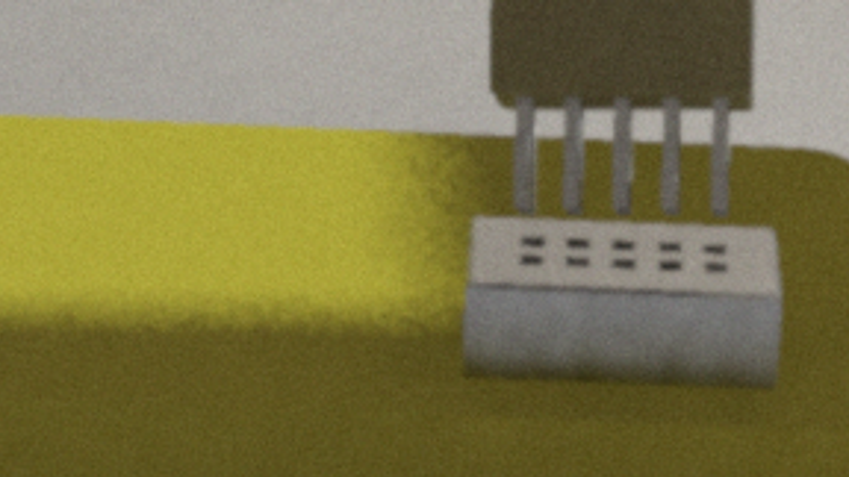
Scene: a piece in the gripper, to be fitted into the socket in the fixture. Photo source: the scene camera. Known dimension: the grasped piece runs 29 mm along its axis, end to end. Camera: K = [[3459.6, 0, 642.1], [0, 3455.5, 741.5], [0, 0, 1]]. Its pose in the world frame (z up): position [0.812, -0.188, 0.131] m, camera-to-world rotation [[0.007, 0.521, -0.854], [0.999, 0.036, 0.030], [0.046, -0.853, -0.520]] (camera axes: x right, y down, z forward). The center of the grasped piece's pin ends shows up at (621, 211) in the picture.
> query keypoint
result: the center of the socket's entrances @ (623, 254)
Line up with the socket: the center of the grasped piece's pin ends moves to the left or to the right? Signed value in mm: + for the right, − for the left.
0.3
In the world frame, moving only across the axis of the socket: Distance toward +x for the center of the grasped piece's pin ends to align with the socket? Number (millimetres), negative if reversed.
-14.2
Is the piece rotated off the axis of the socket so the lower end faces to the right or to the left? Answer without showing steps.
Right
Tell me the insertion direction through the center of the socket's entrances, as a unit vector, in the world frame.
[0.00, 0.00, -1.00]
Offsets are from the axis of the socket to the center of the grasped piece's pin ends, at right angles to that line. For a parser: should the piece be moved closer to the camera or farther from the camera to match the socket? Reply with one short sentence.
It should be moved farther from the camera.
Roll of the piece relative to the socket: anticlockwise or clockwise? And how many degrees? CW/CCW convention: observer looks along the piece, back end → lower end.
Clockwise, 4 degrees
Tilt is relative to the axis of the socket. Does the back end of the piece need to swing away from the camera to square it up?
No
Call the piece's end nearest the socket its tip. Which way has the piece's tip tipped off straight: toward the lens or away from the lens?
Toward the lens, by 29°.
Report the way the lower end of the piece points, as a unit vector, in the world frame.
[0.49, 0.02, -0.87]
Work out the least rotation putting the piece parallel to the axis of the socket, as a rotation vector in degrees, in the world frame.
[-1, 29, 0]
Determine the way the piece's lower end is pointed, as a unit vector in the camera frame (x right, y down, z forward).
[-0.01, 1.00, 0.04]
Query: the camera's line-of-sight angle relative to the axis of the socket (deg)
67 degrees
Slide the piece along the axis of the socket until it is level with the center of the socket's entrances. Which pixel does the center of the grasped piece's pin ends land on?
(616, 332)
